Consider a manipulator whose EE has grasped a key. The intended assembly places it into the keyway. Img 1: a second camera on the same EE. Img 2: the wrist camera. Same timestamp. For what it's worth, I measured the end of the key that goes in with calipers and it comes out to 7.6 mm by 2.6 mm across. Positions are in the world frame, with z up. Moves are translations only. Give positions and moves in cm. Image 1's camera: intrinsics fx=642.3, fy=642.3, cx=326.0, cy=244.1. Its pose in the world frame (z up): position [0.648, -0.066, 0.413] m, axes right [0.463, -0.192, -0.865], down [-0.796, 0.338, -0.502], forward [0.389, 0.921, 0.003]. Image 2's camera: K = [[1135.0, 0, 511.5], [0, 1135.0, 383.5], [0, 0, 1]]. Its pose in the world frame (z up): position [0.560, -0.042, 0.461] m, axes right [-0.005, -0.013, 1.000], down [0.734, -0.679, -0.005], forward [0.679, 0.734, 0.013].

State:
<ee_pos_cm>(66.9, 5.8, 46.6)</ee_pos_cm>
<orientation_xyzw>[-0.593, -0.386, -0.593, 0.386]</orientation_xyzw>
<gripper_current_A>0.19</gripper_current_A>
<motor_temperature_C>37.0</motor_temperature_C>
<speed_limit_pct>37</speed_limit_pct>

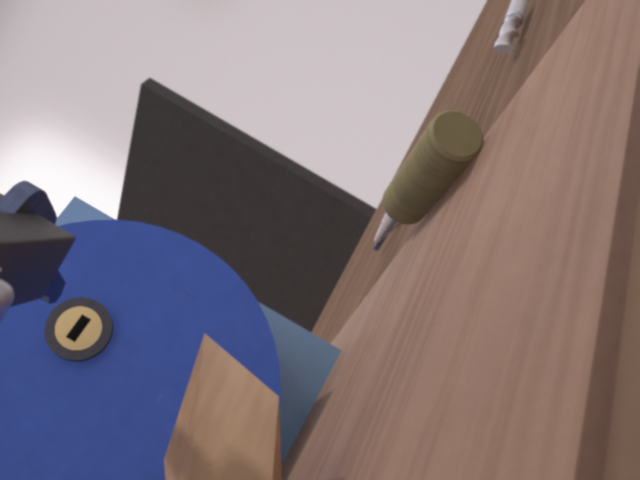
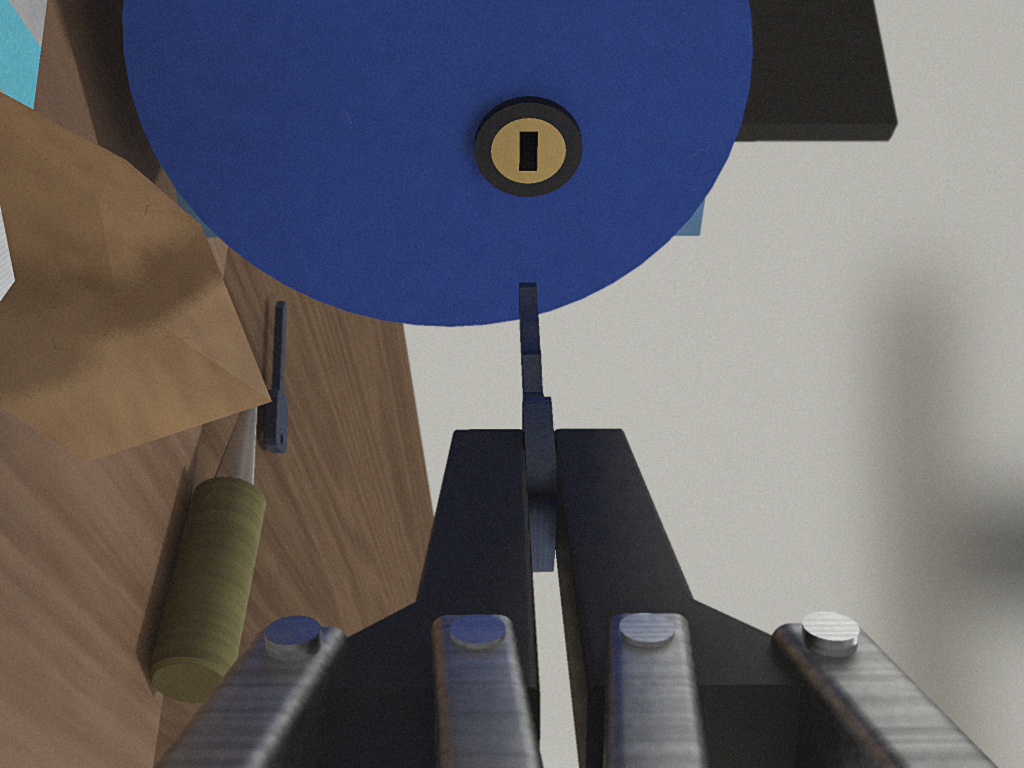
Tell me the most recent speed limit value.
37%
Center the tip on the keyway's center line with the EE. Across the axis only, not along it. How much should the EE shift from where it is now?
(0.1, 0.0, 0.1)
